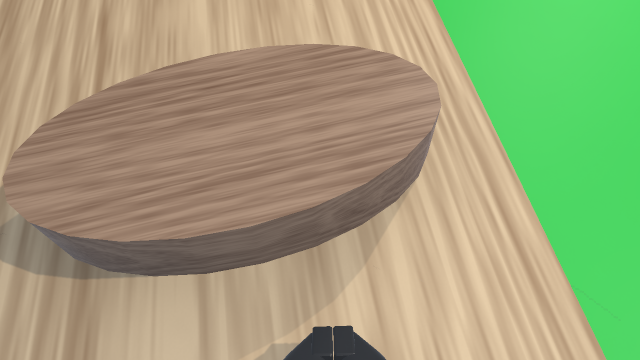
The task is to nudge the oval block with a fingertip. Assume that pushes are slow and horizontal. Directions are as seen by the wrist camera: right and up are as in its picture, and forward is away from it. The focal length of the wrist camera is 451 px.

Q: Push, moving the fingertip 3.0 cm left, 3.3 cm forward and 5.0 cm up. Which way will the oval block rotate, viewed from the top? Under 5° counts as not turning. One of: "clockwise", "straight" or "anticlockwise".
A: straight
